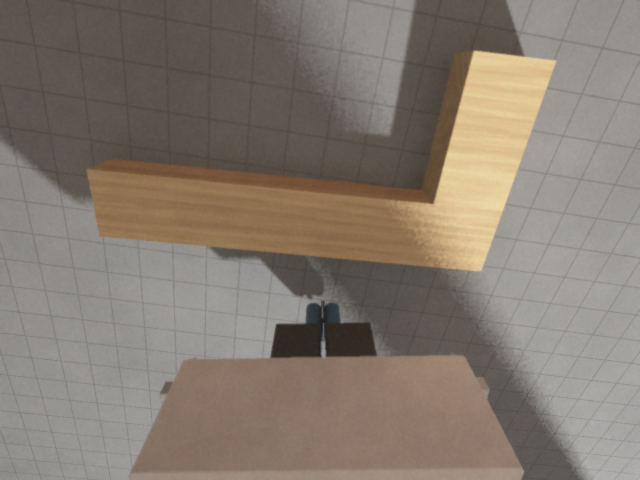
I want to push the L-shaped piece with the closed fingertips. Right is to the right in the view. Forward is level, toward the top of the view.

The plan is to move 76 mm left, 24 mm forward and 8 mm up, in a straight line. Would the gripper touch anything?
No.
